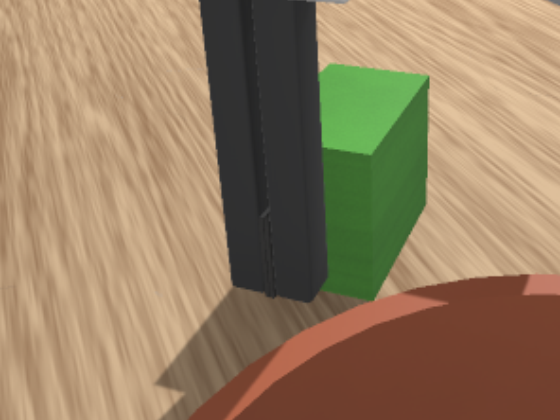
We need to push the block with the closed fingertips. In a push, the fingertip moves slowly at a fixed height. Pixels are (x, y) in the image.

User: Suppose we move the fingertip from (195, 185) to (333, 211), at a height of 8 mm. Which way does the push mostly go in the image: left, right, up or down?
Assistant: right

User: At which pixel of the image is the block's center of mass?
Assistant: (350, 174)

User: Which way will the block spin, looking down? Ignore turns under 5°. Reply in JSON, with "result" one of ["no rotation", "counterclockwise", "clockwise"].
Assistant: {"result": "no rotation"}
